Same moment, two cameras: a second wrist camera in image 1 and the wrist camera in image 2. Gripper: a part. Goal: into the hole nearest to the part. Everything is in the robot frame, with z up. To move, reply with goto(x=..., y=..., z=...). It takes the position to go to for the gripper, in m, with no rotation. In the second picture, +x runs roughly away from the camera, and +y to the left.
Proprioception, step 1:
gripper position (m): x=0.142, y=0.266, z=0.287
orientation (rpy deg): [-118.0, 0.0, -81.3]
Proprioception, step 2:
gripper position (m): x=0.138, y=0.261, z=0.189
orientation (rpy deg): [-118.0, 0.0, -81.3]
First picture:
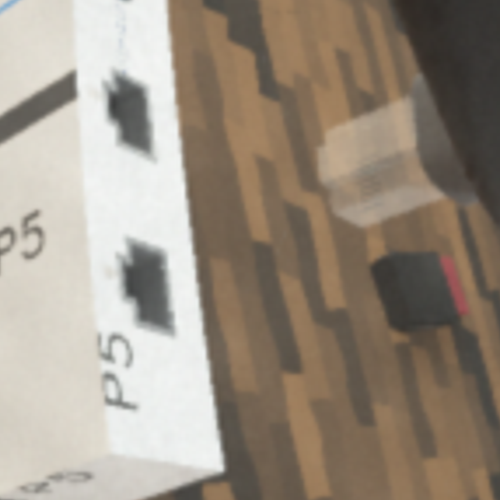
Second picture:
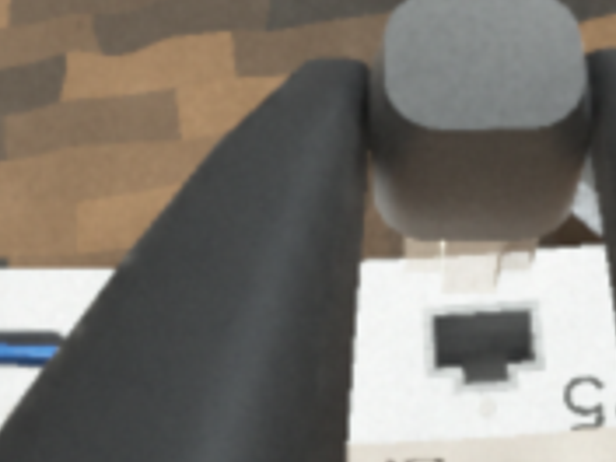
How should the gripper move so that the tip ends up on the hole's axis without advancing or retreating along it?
goto(x=0.141, y=0.260, z=0.189)
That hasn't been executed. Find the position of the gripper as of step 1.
x=0.142, y=0.266, z=0.287
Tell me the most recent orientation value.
[-118.0, 0.0, -81.3]
